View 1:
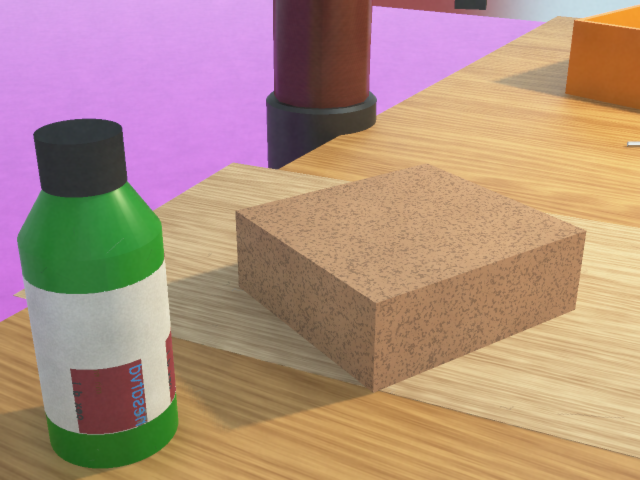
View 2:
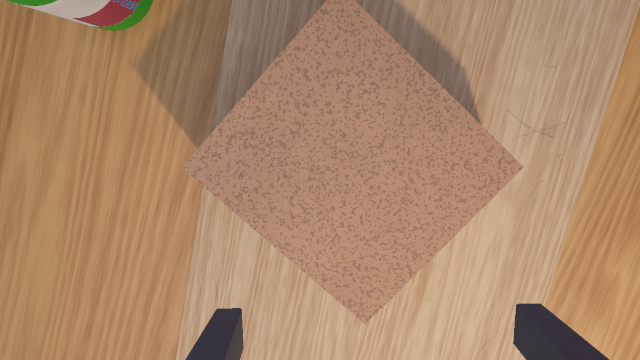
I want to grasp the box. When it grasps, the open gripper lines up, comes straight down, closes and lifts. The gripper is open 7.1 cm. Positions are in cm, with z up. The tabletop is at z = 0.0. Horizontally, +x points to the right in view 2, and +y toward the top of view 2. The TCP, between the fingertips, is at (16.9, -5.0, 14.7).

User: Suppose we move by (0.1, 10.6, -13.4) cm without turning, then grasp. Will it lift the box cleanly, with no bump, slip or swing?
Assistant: No.

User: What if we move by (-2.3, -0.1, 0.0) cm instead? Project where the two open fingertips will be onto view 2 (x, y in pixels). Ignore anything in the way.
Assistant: (156, 332) and (428, 328)

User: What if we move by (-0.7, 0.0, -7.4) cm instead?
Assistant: (254, 238) and (422, 236)

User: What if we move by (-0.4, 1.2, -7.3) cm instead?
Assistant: (260, 210) and (430, 208)

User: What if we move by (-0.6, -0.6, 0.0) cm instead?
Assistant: (222, 350) and (491, 346)
